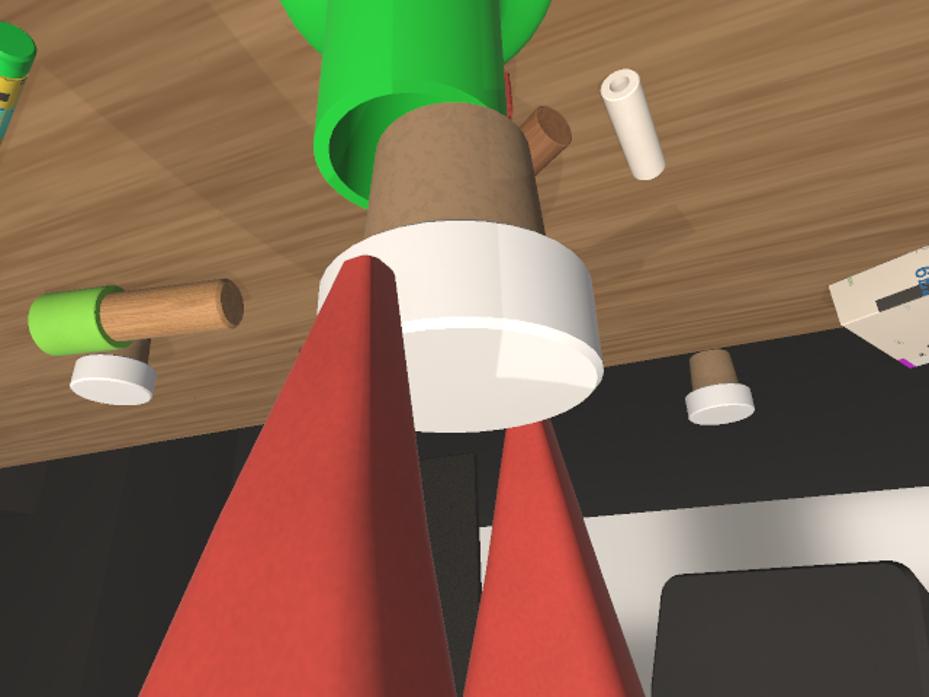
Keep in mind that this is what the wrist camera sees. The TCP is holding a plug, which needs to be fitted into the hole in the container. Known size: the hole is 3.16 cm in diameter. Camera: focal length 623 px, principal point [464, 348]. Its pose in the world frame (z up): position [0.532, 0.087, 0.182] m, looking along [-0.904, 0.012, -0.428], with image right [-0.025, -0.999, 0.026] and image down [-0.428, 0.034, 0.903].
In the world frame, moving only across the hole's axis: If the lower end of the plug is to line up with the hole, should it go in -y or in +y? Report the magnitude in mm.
+y, 7.8 mm

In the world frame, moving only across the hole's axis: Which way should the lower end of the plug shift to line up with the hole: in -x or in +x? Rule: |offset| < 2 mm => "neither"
-x

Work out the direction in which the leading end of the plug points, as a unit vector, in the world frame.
[0.00, 0.00, -1.00]

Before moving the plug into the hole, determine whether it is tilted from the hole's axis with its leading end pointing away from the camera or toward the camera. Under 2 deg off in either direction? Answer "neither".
neither

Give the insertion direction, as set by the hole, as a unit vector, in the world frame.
[0.00, 0.00, -1.00]

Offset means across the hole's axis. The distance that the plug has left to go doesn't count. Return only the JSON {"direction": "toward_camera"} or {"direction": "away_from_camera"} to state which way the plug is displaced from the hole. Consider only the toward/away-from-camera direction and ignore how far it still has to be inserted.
{"direction": "toward_camera"}

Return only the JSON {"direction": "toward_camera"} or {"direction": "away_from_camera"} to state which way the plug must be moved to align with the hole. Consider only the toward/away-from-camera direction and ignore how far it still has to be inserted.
{"direction": "away_from_camera"}

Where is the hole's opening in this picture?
[413, 158]

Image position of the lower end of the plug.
[453, 162]

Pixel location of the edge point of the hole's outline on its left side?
[329, 158]

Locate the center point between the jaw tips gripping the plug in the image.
[464, 339]

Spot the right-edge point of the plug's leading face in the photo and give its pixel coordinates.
[529, 163]

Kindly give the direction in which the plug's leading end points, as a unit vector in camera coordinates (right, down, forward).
[-0.03, -0.90, 0.43]

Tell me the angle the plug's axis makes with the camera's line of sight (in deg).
48.0 deg

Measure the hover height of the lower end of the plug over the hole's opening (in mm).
5.6 mm

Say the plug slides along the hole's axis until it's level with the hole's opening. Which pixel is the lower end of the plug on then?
[452, 139]

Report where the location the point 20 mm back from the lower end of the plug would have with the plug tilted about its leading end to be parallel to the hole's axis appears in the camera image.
[455, 256]

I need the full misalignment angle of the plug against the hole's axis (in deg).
0.0 deg
